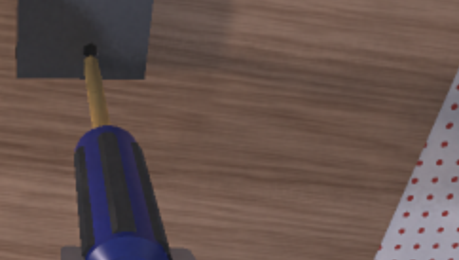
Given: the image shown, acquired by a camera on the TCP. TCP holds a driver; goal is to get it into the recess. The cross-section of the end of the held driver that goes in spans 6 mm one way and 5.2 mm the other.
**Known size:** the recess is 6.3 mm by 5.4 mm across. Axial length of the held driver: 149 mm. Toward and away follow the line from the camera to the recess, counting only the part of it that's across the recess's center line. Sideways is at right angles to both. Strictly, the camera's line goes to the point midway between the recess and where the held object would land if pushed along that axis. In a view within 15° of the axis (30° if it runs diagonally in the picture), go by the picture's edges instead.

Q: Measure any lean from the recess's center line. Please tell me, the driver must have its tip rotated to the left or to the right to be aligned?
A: To the left.
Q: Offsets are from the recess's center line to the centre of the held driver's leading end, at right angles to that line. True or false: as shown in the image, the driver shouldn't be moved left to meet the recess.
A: True
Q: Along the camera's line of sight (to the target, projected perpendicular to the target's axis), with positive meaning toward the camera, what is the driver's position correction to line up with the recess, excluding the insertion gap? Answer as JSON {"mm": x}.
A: {"mm": 3.2}
